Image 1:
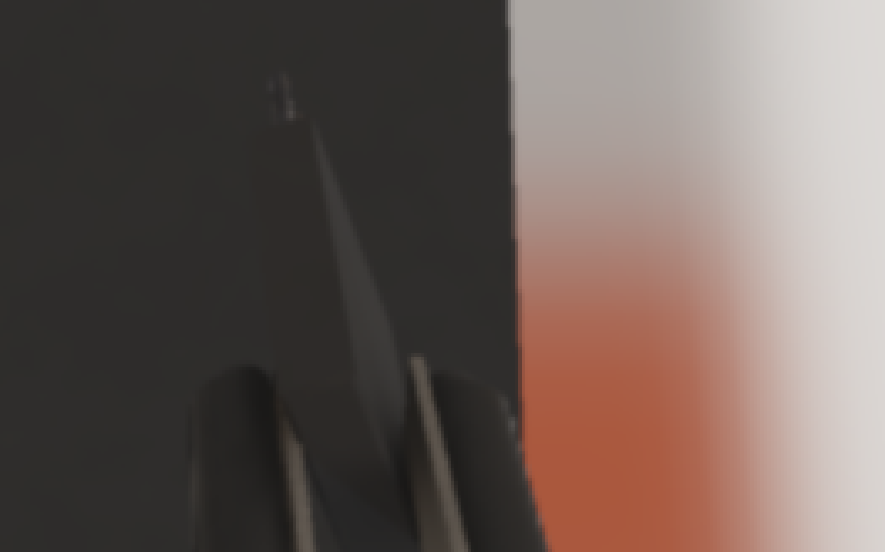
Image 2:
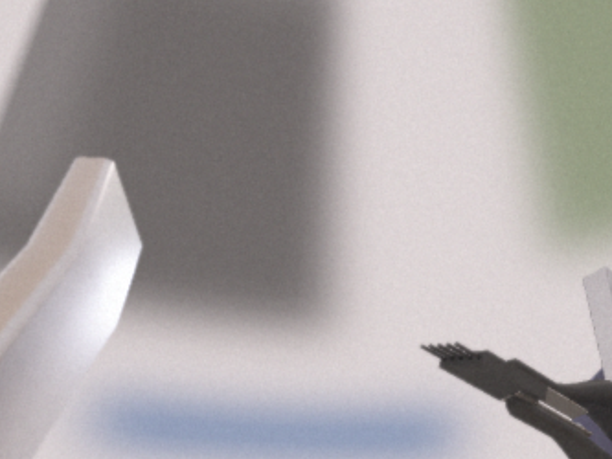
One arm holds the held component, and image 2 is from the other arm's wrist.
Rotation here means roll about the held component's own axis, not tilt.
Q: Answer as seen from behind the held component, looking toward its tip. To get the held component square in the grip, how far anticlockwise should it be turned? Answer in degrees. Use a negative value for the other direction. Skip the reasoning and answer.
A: -22
